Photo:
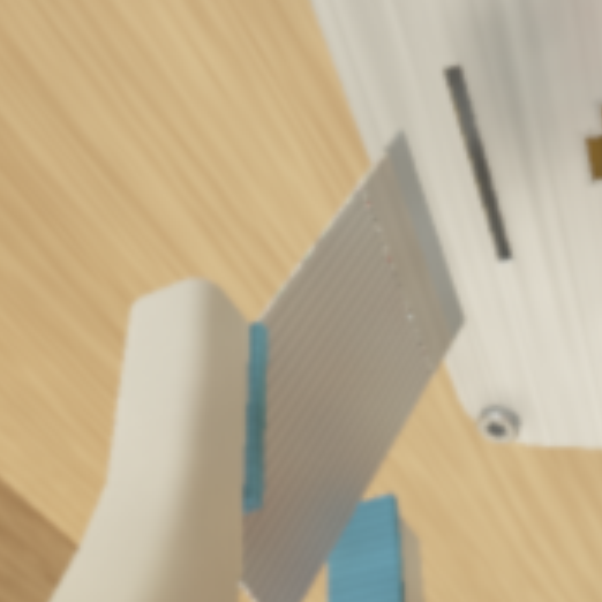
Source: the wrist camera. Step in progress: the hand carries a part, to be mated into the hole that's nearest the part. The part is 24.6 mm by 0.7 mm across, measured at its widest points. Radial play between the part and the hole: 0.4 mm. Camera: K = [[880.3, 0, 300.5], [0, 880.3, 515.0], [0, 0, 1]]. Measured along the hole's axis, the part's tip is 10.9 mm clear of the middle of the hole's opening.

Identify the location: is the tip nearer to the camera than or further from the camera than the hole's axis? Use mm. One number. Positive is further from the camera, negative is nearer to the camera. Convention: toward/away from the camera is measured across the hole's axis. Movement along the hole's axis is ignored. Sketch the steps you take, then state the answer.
Tip at [434, 233], hole at [481, 173]
Gap along the axis ≈ 10.9 mm
Pushed straight in, it lands at [463, 174]
Its miss has a component of 8.4 px further from the camera
Scale that way ≈ 7.33 px/mm
Offset = 8.4 / 7.33 = 1.1 mm
Answer: 1.1
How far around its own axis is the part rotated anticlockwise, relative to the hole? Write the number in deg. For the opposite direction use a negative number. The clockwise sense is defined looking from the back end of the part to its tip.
1
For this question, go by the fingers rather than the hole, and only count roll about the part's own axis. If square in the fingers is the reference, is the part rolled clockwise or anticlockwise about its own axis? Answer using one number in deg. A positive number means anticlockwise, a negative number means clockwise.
1
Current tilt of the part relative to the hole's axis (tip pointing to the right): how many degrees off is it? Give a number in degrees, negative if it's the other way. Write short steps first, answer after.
Tip at [434, 233]
30 mm back along its center line: [313, 420]
If it were straight, that would be at [336, 432]
The difference has a component of 26.6 px to the left
At about 10.45 px/mm, that's 26.6 / 10.45 = 2.5 mm
Its back end leans asin(2.5 / 30) = 5° that way, so its tip points to the right
Answer: 5
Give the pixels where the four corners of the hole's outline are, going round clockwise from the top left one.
[445, 70], [459, 67], [512, 261], [499, 262]
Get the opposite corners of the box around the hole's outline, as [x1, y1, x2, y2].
[445, 67, 512, 262]
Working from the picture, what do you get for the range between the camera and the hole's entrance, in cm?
11.2 cm
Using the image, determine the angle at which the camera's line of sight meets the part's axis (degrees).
42 deg
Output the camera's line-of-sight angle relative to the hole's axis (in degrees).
38 deg
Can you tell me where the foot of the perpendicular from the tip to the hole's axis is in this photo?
[453, 232]
